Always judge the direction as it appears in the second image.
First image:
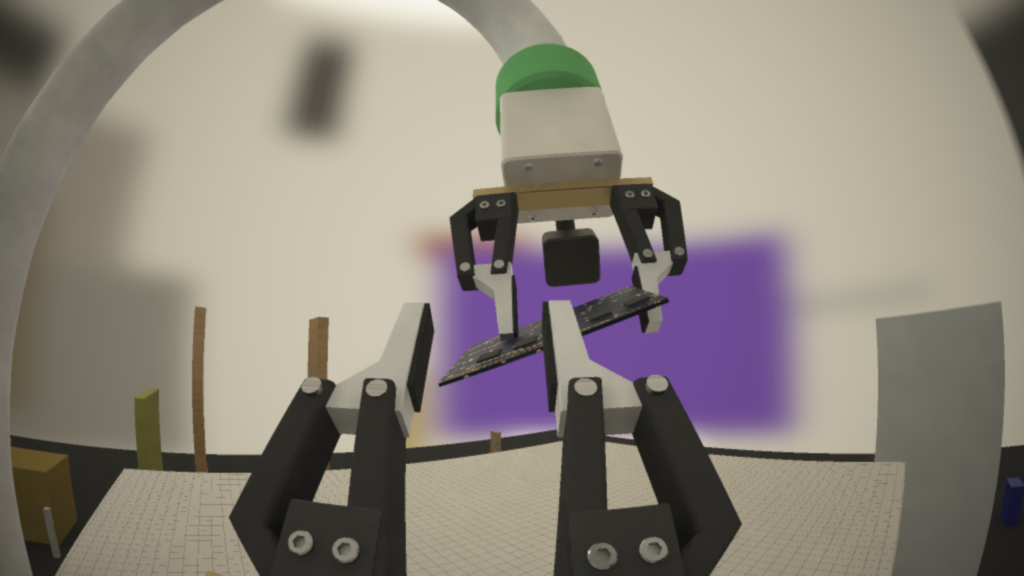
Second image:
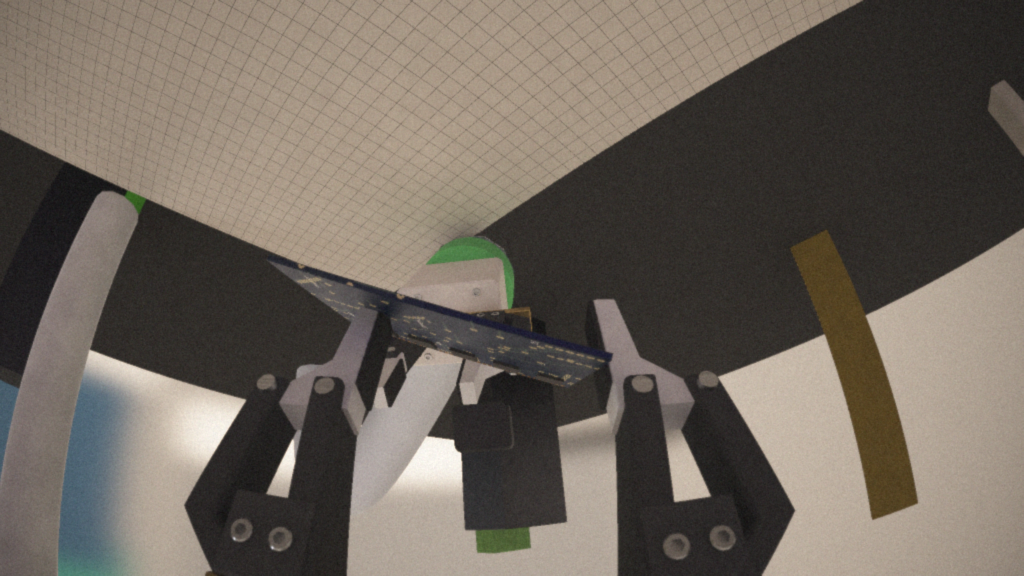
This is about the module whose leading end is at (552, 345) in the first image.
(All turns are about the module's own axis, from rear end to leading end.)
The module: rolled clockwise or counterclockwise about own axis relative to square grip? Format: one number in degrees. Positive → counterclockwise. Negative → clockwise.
-17

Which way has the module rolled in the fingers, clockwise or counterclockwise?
clockwise
